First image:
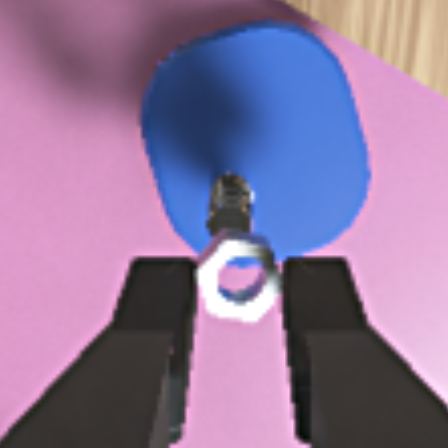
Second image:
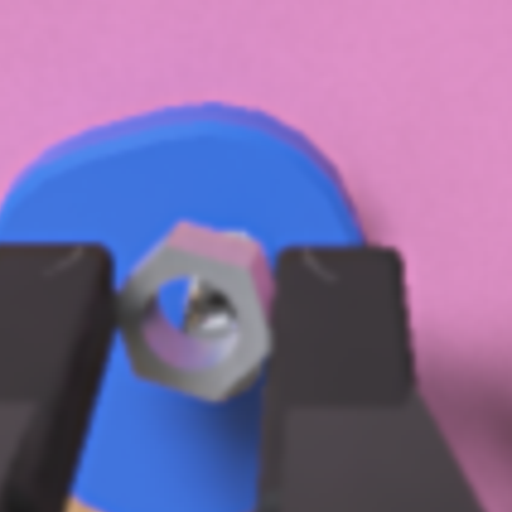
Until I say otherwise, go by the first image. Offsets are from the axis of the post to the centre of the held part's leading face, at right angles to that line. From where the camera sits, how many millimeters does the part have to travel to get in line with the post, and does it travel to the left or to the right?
0.9 mm, to the left
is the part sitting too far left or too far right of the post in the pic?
too far right
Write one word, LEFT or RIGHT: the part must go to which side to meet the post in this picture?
LEFT
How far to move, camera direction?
5.1 mm toward the camera.
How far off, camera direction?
5.1 mm too far from the camera.
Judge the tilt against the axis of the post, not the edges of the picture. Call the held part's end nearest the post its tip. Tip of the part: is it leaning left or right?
Left.
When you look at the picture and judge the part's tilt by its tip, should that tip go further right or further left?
The tip should go further right.
